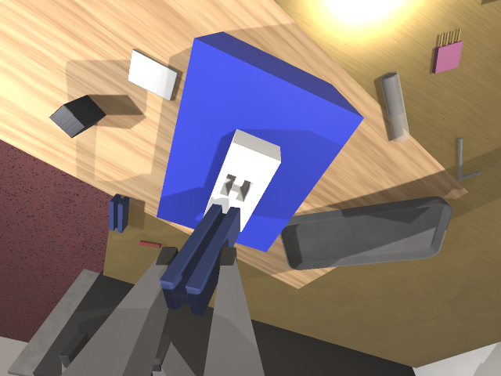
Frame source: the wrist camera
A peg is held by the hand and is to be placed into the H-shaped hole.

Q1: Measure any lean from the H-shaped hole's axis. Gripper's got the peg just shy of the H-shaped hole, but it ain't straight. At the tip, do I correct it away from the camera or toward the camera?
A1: Toward

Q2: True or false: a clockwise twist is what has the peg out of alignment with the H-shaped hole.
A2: False

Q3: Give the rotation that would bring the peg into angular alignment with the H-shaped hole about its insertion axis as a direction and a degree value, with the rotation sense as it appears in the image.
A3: clockwise 22 deg

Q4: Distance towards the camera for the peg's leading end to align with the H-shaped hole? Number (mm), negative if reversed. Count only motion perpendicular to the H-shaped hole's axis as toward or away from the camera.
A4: +14

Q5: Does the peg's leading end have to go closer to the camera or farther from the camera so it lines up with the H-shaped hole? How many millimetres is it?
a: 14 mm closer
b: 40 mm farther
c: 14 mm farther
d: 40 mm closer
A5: a

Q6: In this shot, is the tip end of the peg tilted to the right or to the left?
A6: It's tilted to the right.
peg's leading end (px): (227, 216)
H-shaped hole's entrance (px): (236, 188)
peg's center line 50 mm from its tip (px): (200, 264)
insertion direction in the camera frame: [0.07, -0.59, 0.80]
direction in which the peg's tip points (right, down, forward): [0.24, -0.48, 0.85]
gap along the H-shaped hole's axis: 20 mm
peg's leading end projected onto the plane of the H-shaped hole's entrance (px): (230, 200)
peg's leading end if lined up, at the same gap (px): (233, 204)
